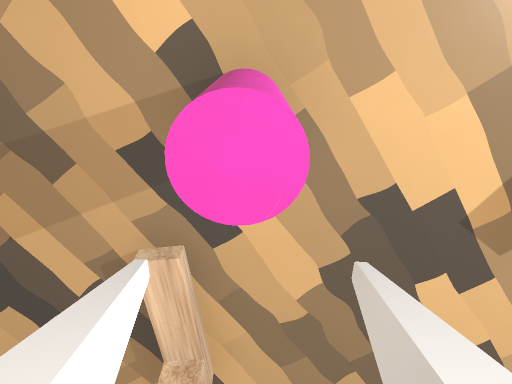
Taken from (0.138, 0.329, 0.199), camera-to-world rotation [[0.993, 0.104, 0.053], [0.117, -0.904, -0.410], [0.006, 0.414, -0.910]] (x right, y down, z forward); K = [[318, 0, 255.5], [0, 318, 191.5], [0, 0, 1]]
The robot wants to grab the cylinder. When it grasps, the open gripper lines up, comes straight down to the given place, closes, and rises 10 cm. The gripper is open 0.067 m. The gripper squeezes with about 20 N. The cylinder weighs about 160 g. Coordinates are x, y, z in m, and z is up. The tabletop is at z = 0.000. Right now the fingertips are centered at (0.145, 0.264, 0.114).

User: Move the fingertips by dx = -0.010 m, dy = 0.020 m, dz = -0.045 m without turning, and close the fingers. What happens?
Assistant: It's held firmly, and lifts cleanly.

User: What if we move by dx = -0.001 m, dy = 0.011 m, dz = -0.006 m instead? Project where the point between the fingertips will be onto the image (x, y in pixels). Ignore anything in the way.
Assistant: (253, 230)

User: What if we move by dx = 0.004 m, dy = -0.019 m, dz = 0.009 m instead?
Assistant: (255, 335)

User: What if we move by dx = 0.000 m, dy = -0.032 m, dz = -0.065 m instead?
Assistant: (245, 240)

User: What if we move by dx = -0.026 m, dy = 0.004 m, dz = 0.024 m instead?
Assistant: (148, 307)

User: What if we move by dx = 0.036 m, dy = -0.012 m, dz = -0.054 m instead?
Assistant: (321, 227)

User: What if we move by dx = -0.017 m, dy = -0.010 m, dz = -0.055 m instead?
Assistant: (215, 211)

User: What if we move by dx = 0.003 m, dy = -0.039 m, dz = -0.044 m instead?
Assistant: (248, 274)

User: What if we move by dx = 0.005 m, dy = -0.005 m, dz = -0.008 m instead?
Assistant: (264, 268)
